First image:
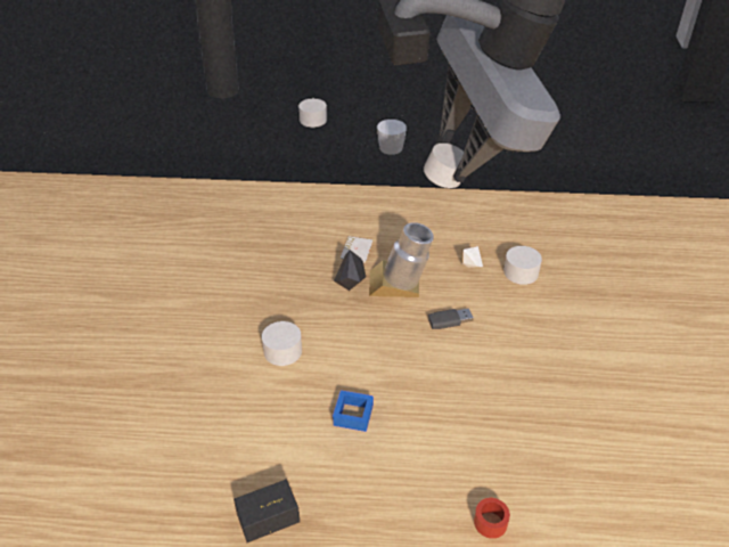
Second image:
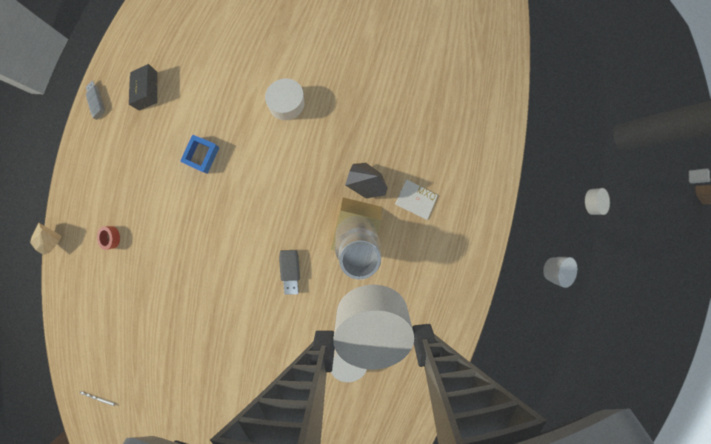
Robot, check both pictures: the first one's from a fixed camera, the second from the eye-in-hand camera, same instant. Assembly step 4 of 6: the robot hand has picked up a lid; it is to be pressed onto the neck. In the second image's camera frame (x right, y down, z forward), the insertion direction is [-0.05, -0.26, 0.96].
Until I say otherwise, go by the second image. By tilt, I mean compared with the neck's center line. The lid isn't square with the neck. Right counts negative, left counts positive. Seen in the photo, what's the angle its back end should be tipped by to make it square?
-4°
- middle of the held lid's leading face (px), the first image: [442, 174]
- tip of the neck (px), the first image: [419, 232]
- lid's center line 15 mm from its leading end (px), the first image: [449, 160]
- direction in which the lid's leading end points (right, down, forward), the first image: [-0.31, 0.66, 0.68]
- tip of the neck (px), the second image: [360, 260]
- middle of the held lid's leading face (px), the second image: [372, 314]
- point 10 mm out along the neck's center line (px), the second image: [361, 267]
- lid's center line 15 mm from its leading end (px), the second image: [373, 335]
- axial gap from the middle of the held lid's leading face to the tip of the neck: 61 mm
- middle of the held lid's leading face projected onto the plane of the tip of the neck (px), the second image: [362, 261]
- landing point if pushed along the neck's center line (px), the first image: [418, 231]
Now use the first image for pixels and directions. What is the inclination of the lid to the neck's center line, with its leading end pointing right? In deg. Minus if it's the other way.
-4
